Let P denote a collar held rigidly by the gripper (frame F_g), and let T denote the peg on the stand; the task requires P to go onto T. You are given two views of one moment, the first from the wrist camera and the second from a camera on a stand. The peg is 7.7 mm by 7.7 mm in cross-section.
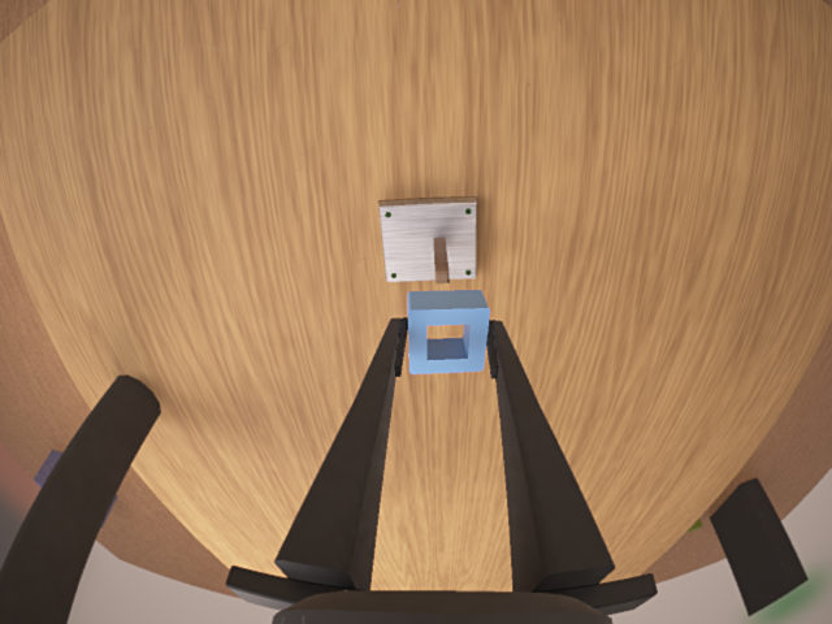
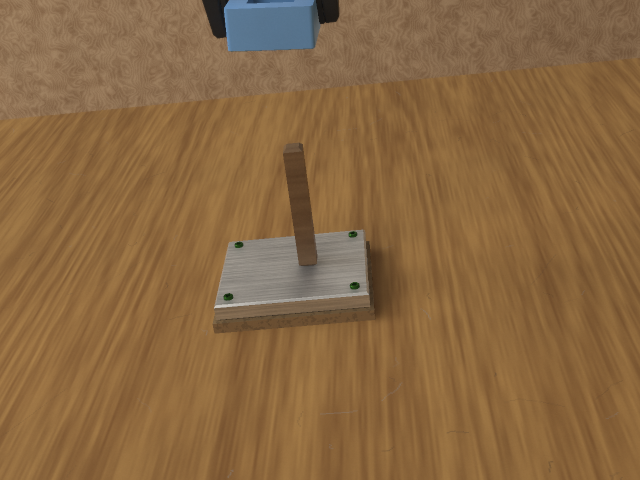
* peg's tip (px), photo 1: (442, 278)
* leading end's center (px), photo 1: (444, 322)
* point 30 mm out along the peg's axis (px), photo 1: (444, 307)
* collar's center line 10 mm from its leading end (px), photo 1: (446, 335)
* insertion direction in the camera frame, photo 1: [0.00, -0.53, 0.85]
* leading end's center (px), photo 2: (275, 38)
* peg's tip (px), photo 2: (292, 145)
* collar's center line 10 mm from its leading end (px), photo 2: (273, 11)
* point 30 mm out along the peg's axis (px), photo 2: (282, 72)
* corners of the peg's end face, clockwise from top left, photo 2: (286, 143), (299, 142), (298, 147), (285, 148)
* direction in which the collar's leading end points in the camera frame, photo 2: [0.05, 0.88, 0.47]
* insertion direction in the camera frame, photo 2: [0.11, 0.88, 0.47]
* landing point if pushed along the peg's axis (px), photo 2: (290, 145)
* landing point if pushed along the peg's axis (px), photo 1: (441, 277)

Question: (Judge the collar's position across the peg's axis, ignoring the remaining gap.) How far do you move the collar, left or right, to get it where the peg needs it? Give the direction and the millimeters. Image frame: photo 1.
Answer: 0.7 mm right

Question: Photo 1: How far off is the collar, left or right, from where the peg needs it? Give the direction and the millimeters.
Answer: 0.7 mm left

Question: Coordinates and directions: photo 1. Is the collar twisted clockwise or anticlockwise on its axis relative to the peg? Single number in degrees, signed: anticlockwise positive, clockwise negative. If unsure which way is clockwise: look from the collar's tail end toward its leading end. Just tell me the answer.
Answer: -3
